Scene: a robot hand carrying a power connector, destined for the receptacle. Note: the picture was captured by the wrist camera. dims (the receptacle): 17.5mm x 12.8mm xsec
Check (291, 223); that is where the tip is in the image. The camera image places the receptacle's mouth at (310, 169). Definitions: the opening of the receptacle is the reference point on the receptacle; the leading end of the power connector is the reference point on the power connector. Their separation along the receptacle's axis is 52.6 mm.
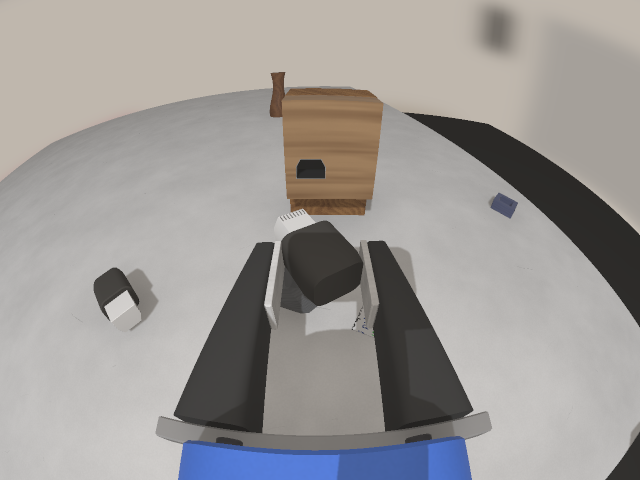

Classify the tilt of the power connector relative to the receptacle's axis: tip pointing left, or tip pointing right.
left
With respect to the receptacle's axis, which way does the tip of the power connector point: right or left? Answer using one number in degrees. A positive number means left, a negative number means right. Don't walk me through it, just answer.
30
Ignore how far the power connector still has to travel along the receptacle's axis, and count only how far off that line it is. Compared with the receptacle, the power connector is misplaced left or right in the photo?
Left
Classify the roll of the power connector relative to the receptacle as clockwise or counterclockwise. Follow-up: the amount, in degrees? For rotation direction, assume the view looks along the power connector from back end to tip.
counterclockwise, 1 deg
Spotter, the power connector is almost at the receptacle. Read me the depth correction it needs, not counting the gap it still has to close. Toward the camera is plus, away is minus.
+4.0 mm
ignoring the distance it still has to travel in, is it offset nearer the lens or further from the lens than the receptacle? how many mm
further from the lens, 4.0 mm
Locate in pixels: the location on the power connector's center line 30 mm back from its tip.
(325, 267)
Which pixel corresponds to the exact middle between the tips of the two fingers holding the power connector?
(321, 253)
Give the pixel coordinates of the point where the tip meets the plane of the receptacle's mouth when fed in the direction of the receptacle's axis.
(298, 173)
